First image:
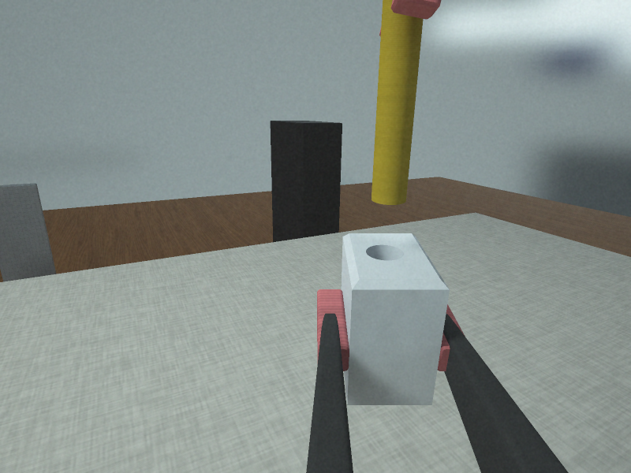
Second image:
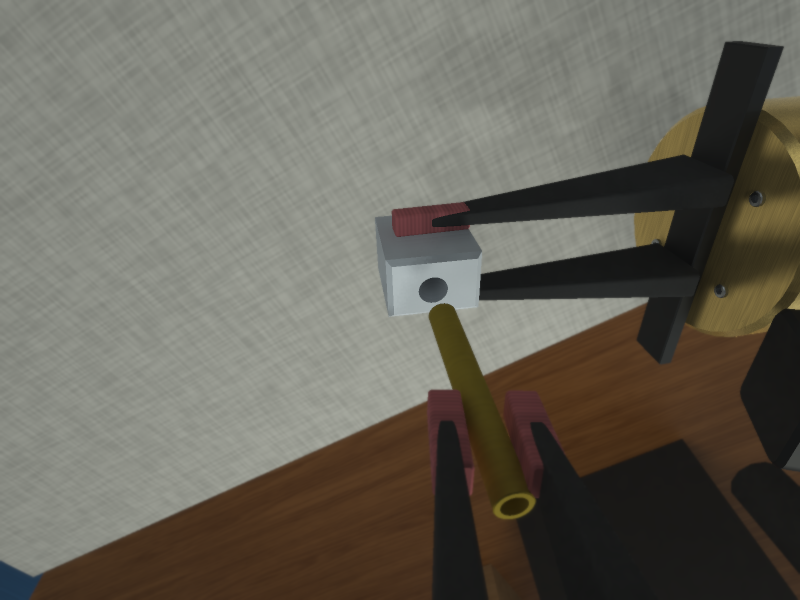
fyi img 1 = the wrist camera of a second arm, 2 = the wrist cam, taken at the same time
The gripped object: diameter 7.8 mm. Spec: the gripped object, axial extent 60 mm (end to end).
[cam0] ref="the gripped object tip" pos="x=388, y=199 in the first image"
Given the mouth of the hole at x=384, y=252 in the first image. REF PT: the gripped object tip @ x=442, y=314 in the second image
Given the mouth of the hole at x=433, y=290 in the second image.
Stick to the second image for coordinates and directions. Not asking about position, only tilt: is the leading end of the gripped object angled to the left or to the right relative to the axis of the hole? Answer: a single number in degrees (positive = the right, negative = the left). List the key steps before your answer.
Leading end at x=442, y=314
50 mm back along its center line: x=497, y=460
If it were straight, that would be at x=497, y=460
The difference has a component of 0.0 px to the left
At about 5.17 px/mm, that's 0.0 / 5.17 = 0.0 mm
Its back end leans asin(0.0 / 50) = 0° that way
=> 0
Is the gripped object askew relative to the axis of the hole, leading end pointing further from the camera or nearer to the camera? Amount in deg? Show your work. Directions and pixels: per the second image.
If it were straight, the gripped object would be seen about 37° from end-on
It's seen about 37° from end-on
Its back end leans 37 - 37 = 0°
=> 0°
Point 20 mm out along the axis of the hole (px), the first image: x=390, y=170
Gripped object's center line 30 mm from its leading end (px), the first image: x=399, y=54
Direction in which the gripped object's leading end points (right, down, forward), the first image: [0.00, 0.92, 0.38]
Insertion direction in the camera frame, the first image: [0.00, 0.92, 0.38]
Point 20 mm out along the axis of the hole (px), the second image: x=448, y=329
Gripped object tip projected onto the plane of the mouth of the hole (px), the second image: x=432, y=290
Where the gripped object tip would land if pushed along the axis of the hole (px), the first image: x=384, y=252
